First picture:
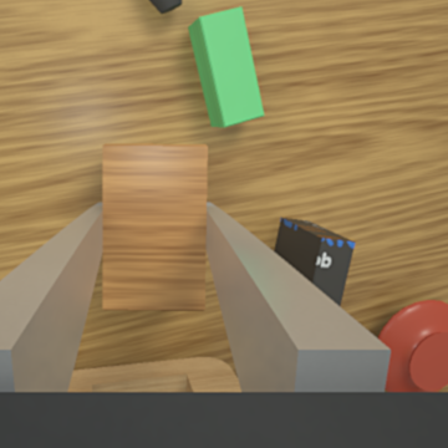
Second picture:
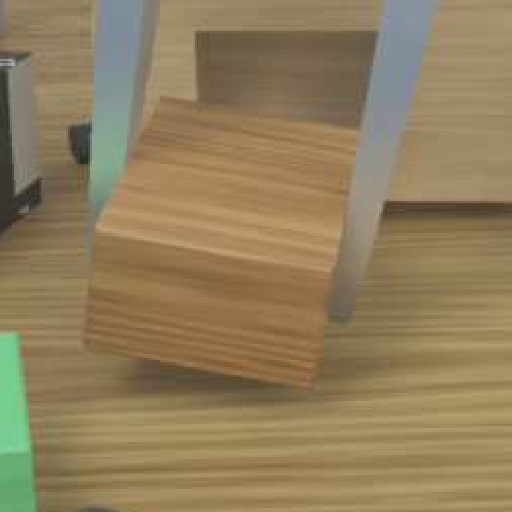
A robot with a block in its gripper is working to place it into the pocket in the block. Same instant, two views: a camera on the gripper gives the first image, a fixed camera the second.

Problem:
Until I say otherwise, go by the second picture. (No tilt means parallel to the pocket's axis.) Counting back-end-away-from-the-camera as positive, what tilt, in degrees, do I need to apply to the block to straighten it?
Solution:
-5.1 degrees

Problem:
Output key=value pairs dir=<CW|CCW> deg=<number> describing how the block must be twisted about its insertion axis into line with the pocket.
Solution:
dir=CCW deg=9.9

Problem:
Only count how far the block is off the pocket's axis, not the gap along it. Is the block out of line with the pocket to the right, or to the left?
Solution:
left

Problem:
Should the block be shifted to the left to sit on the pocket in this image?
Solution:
No

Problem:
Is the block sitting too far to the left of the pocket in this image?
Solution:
Yes

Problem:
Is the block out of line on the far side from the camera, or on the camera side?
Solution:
On the far side from the camera, 5.9 mm.
